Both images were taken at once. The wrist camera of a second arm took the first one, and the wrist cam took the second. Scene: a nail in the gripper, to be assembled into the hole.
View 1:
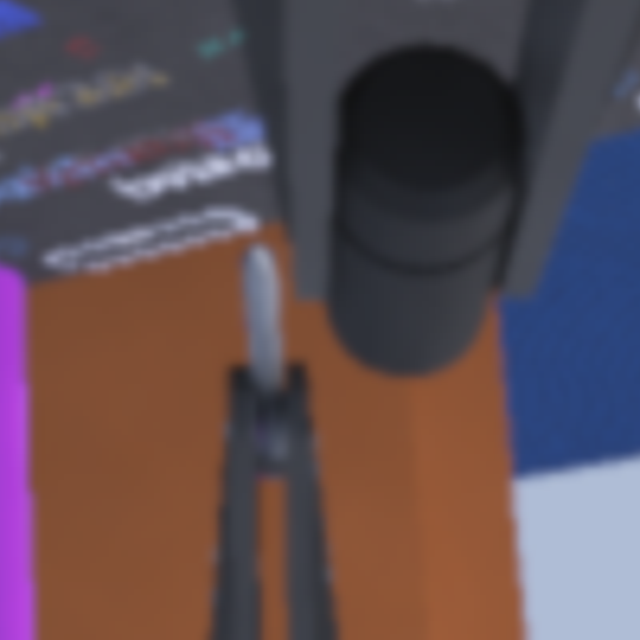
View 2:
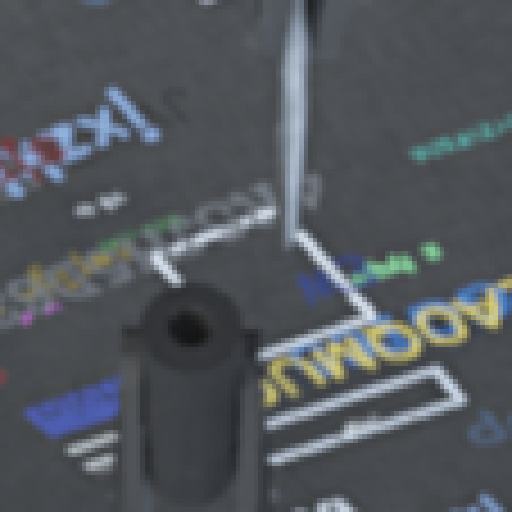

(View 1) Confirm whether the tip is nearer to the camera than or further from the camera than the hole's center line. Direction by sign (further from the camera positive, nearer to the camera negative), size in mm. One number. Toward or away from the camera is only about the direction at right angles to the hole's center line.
8
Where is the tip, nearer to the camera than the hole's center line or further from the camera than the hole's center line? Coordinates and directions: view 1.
further
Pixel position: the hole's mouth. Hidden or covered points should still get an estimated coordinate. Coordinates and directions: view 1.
[405, 300]
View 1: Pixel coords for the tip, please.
[257, 244]
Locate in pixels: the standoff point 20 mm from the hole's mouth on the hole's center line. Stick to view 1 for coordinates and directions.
[396, 367]
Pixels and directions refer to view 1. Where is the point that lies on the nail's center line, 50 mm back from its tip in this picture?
[269, 394]
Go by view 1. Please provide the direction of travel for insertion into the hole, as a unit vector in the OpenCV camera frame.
[0.01, -0.41, -0.91]
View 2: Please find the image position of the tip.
[286, 250]
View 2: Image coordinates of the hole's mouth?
[191, 326]
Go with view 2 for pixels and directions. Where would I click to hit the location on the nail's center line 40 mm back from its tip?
[295, 57]
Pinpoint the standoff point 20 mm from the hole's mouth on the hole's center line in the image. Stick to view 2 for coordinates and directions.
[191, 242]
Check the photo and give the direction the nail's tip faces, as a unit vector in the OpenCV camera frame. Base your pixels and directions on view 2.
[-0.01, 0.75, 0.67]
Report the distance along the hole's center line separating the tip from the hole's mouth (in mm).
7 mm
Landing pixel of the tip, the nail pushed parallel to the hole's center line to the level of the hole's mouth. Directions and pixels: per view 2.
[284, 278]
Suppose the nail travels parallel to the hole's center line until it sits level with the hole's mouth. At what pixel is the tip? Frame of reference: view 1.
[255, 217]
